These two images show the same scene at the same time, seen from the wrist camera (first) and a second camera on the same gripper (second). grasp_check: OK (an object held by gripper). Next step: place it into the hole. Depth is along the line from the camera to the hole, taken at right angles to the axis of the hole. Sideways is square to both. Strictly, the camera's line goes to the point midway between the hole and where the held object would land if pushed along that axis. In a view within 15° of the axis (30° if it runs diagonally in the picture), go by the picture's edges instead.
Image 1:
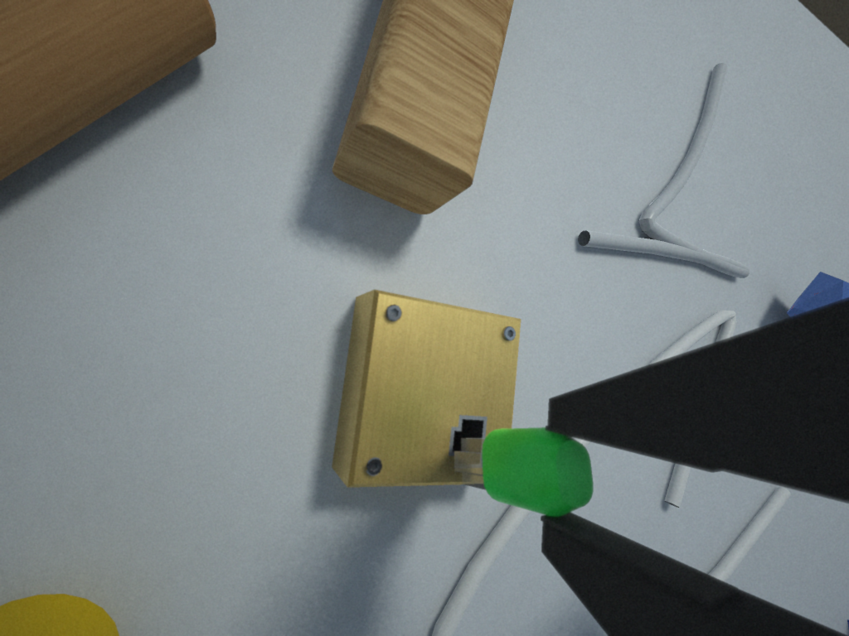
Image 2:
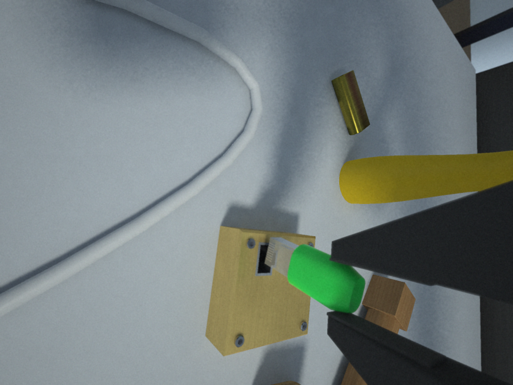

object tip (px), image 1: (472, 460)
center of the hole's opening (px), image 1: (471, 441)
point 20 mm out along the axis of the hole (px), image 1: (516, 460)
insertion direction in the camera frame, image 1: [-0.43, 0.06, 0.90]
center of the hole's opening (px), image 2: (265, 259)
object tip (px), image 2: (272, 249)
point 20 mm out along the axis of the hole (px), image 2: (298, 269)
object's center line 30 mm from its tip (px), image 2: (331, 281)
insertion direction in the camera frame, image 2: [-0.59, 0.04, 0.81]
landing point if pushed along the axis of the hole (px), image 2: (268, 248)
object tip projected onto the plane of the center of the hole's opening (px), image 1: (466, 458)

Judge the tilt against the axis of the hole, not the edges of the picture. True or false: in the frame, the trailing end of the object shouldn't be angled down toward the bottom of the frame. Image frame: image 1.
False

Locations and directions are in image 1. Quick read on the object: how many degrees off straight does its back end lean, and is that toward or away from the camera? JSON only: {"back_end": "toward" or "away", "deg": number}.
{"back_end": "toward", "deg": 8}

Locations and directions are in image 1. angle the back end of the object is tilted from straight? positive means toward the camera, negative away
+8°

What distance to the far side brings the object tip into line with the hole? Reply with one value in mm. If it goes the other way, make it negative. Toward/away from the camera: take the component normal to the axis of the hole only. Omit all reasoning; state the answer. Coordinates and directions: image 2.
-0.1
